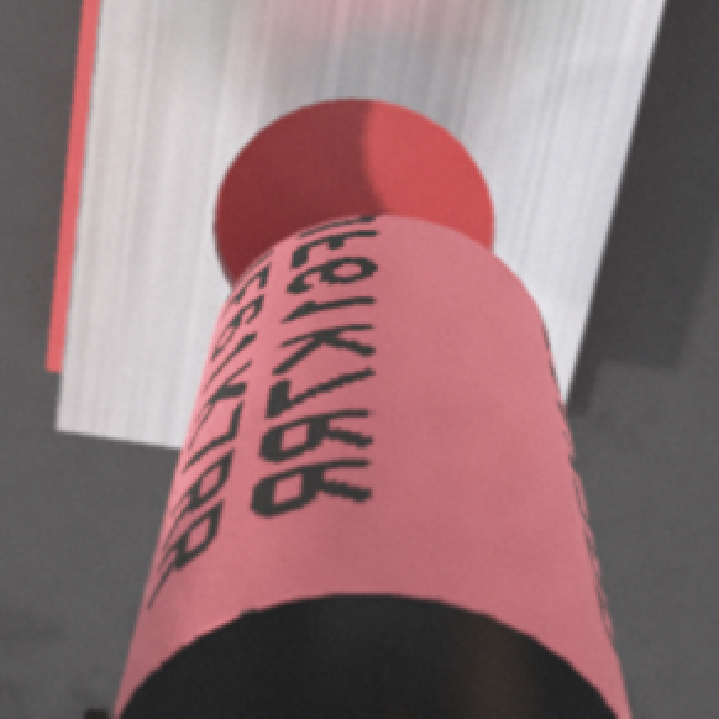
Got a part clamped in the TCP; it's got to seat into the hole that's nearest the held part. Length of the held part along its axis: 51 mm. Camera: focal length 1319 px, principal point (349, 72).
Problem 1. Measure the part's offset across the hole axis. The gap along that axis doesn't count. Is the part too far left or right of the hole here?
right
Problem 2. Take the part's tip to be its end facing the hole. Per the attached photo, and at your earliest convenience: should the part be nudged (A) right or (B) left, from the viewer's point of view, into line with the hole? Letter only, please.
B
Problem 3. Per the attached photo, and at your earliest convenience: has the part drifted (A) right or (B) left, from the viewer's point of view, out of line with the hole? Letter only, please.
A
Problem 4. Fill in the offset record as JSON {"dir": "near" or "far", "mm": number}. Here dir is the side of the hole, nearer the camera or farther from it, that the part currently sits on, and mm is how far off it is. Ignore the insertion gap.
{"dir": "near", "mm": 2}
